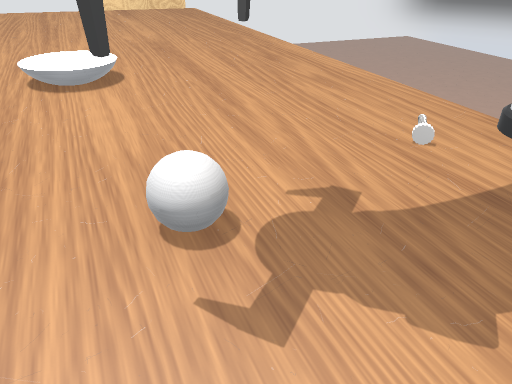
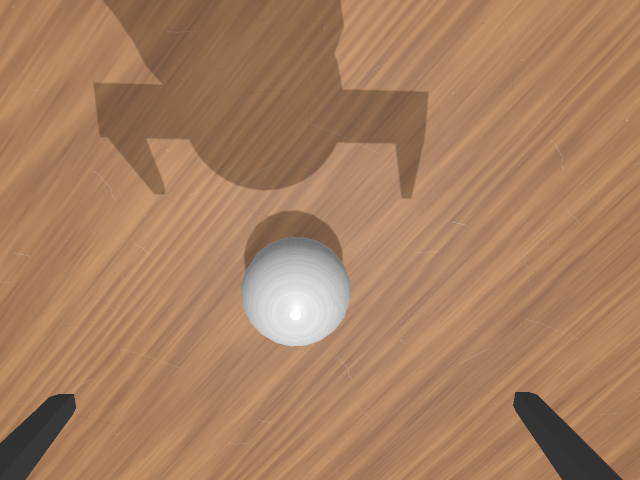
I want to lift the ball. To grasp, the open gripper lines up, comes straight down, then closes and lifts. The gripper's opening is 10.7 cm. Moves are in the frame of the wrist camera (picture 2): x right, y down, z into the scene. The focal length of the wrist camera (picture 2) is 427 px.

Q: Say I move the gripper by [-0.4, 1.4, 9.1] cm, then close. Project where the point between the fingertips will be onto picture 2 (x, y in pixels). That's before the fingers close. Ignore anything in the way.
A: [300, 355]

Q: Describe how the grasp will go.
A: The fingers miss it, and close on air.

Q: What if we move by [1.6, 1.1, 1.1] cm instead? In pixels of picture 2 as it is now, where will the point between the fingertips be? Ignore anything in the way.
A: [361, 423]

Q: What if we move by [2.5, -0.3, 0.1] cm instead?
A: [401, 385]
